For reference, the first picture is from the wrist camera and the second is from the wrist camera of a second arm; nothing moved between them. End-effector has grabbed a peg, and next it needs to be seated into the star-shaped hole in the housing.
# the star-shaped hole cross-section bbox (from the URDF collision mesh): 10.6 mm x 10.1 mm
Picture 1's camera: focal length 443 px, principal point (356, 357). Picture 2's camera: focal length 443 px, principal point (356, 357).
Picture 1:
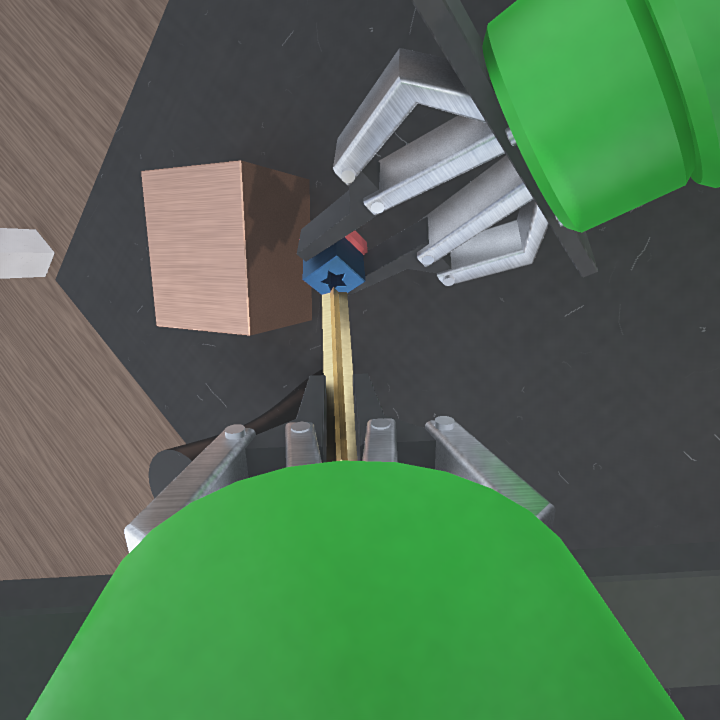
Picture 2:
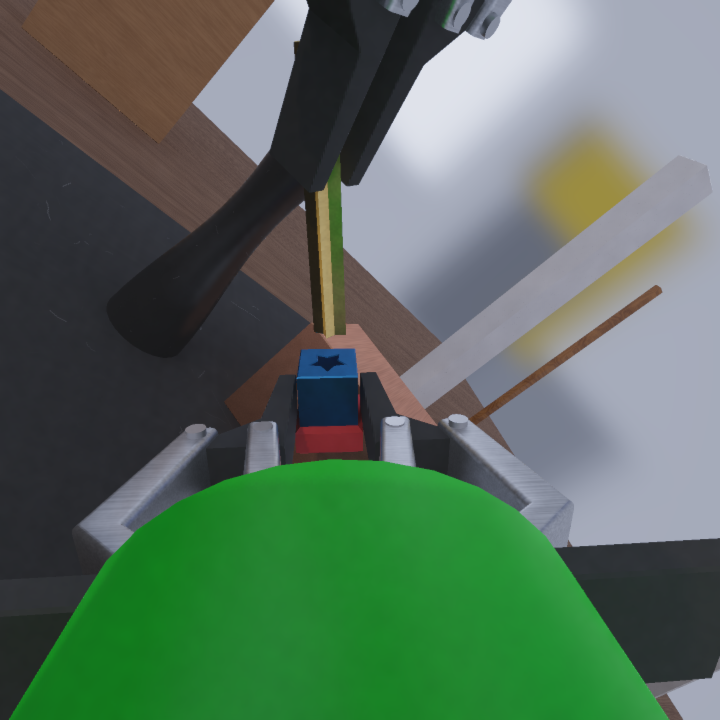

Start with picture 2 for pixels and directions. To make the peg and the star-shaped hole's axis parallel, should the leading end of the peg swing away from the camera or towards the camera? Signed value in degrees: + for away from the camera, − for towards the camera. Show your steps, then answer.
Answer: Leading end at (331, 331)
30 mm back along its center line: (326, 224)
If it were straight, that would be at (328, 225)
The difference has a component of 0.1 px away from the camera
At about 0.79 px/mm, that's 0.1 / 0.79 = 0.1 mm
Its rear end leans asin(0.1 / 30) = 0° that way
So: 0

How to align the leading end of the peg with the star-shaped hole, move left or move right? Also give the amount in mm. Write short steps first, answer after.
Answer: Leading end at (331, 331), star-shaped hole at (327, 361)
Gap along the axis ≈ 10.4 mm
Pushed straight in, it lands at (332, 363)
Its miss has a component of 4.6 px right
Scale that way ≈ 3.34 px/mm
Offset = 4.6 / 3.34 = 1.4 mm
So: left, 1.4 mm

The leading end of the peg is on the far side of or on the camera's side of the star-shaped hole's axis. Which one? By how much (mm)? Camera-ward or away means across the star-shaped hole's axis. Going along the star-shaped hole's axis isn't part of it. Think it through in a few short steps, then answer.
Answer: Picture 2: leading end at (331, 331), star-shaped hole at (327, 361)
Picture 1: leading end at (335, 296), star-shaped hole at (334, 281)
Let g be the gap along the axis, d the offset away from picture 2's camera, and s the offset to the right in picture 2
s ≈ 1.4 mm
In picture 2 it looks 8.6 mm out along the axis: 0.88 g + 0.47 d = 8.6
In picture 1 it looks 0.1 mm across the axis (right is positive): -0.75 d - 0.66 s = 0.1
Solving: g = 10.5 mm, d = -1.4 mm
So: camera's side, 1.4 mm

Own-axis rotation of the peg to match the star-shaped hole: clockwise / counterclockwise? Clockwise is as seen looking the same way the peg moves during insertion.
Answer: counterclockwise
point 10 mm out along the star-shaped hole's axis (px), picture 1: (334, 298)
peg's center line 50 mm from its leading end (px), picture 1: (340, 410)
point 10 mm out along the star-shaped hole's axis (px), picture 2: (326, 331)
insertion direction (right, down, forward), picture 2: [0.00, 0.88, 0.47]
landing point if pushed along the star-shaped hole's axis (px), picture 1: (334, 277)
